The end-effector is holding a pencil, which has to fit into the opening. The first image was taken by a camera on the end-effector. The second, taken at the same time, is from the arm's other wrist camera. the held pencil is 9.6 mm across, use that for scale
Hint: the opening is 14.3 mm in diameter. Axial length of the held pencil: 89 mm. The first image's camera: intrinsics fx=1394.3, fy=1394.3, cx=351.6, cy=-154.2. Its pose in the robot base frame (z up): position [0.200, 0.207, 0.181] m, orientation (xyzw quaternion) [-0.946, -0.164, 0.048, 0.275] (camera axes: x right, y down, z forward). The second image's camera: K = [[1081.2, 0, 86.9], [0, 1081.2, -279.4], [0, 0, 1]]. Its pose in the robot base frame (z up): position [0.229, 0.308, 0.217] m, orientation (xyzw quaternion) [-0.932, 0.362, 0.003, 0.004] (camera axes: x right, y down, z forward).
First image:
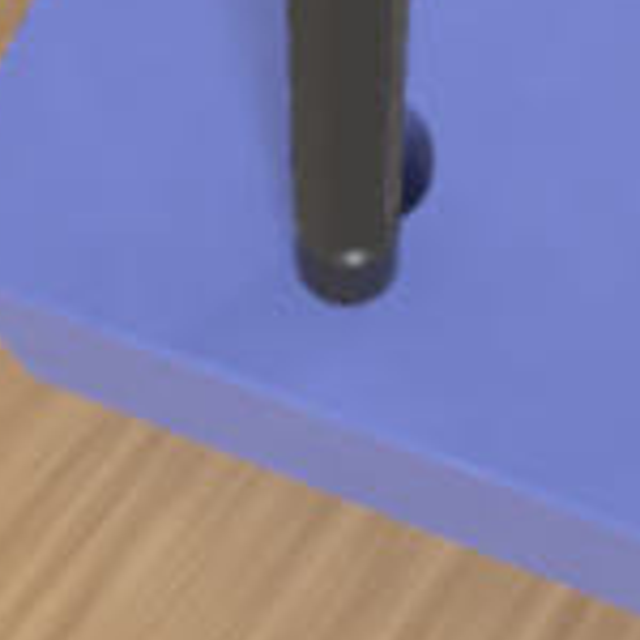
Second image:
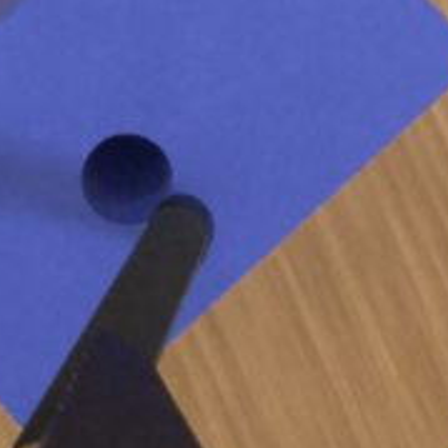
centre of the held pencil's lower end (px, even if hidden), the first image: (346,265)
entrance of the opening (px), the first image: (362,158)
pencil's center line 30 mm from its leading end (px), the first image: (348,59)
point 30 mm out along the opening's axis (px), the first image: (365,28)
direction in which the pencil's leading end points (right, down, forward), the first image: [-0.01, 0.74, 0.67]
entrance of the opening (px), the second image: (127,179)
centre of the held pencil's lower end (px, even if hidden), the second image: (184,224)
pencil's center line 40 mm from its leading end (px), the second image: (132,327)
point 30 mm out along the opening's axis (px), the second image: (134,277)
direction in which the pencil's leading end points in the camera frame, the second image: [0.24, 0.14, 0.96]
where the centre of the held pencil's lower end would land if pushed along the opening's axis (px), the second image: (183,220)
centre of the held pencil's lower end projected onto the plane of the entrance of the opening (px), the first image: (346,268)

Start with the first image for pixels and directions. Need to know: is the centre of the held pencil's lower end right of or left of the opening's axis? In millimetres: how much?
left, 1.5 mm

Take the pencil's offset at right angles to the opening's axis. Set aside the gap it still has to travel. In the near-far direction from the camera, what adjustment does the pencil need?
Move it farther from the camera.

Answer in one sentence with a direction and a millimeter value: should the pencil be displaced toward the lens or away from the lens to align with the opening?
It should be displaced 10.8 mm away from the lens.

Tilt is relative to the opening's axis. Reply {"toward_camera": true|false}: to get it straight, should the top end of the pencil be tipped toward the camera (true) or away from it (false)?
{"toward_camera": true}

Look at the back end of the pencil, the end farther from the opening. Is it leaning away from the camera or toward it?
Away

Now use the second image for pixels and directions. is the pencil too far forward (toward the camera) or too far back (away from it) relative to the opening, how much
too far back, 7.5 mm

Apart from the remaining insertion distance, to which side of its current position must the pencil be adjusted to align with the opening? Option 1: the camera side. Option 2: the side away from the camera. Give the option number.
1
